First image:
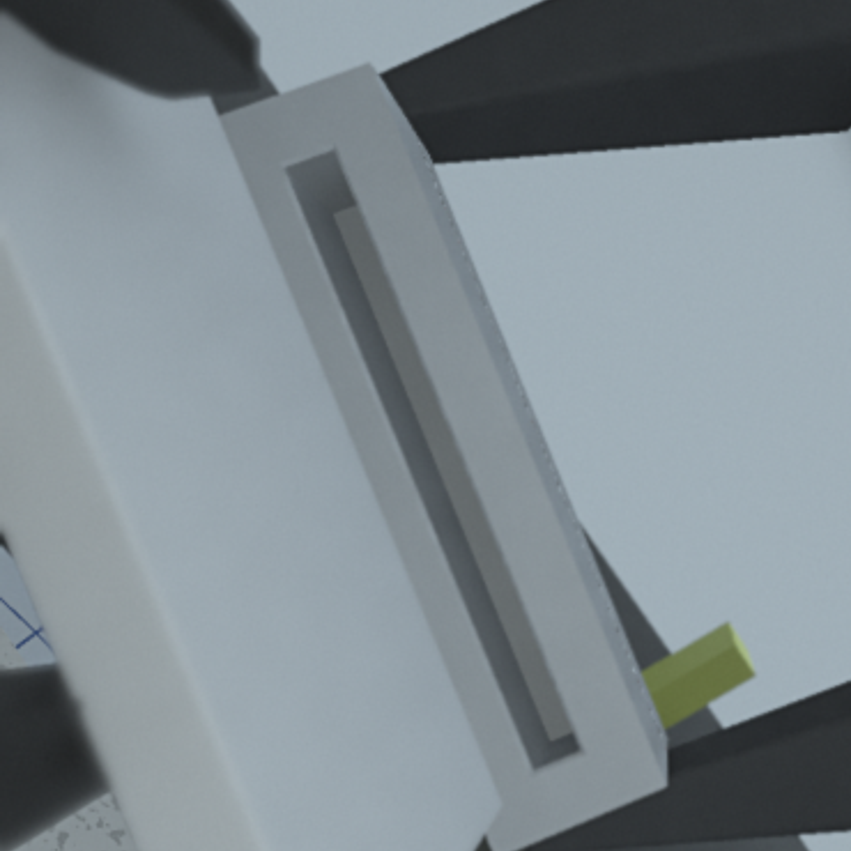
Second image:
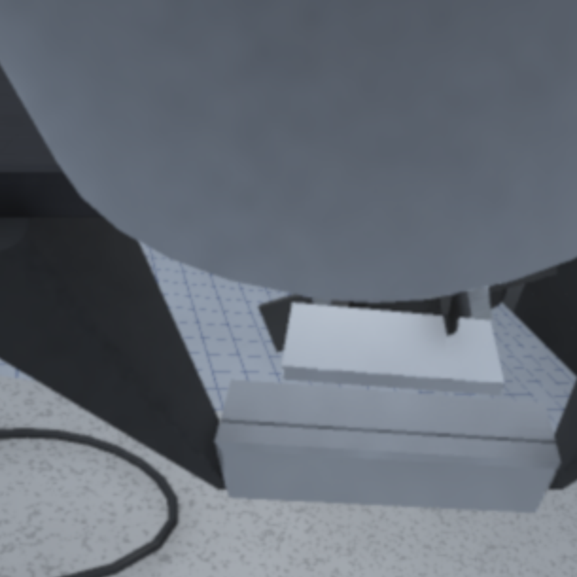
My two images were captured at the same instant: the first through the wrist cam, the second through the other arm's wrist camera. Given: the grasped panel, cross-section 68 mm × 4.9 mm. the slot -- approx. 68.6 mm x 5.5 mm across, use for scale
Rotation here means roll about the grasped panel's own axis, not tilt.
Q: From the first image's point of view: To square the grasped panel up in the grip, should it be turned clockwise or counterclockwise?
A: Clockwise
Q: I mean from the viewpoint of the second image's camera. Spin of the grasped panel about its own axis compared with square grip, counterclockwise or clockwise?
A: Clockwise
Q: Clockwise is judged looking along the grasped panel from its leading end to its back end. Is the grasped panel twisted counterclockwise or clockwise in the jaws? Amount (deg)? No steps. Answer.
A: Clockwise, 22°
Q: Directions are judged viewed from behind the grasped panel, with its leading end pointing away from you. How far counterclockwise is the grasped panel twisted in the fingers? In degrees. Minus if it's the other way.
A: 22
